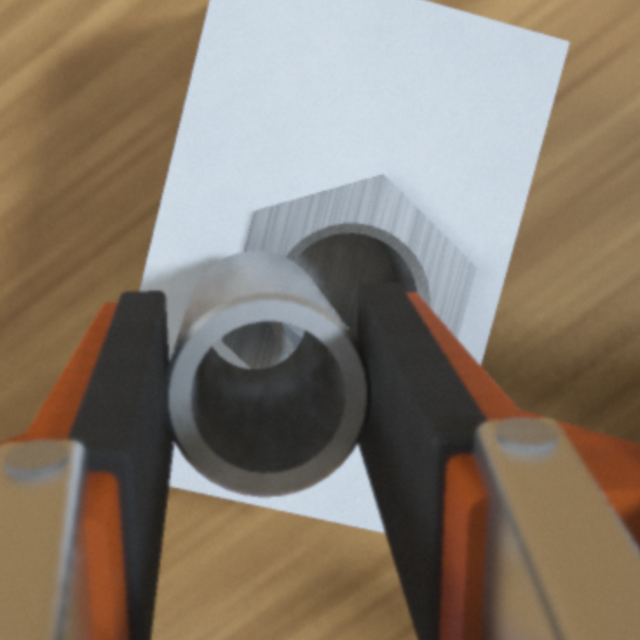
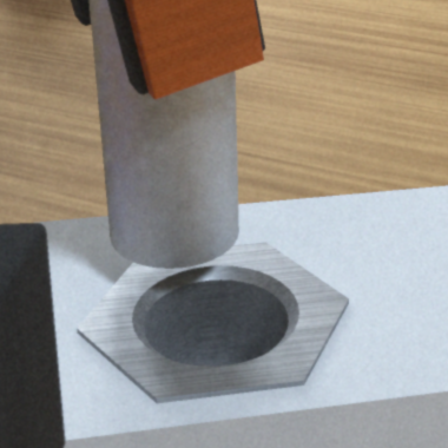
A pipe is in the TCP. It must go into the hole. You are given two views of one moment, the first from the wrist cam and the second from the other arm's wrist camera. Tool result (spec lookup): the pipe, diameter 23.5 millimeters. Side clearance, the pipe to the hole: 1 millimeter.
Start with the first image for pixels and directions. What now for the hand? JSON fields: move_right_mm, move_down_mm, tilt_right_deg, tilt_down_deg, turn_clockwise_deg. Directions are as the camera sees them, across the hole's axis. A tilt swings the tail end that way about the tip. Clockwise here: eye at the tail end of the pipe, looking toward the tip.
{"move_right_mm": 17.3, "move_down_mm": -1.2, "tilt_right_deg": 0, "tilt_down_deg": 0, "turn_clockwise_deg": 0}
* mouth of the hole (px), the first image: (350, 304)
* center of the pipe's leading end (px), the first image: (255, 319)
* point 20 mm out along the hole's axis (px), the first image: (367, 323)
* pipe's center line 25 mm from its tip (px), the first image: (260, 348)
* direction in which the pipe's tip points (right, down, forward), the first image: [-0.08, -0.10, 0.99]
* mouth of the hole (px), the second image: (216, 313)
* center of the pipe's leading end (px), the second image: (175, 232)
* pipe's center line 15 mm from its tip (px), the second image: (171, 161)
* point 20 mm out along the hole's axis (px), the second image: (213, 217)
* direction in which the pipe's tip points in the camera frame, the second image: [-0.04, 0.86, 0.51]
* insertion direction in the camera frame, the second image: [-0.04, 0.86, 0.51]
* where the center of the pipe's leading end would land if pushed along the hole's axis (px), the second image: (176, 263)
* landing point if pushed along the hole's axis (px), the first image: (254, 312)
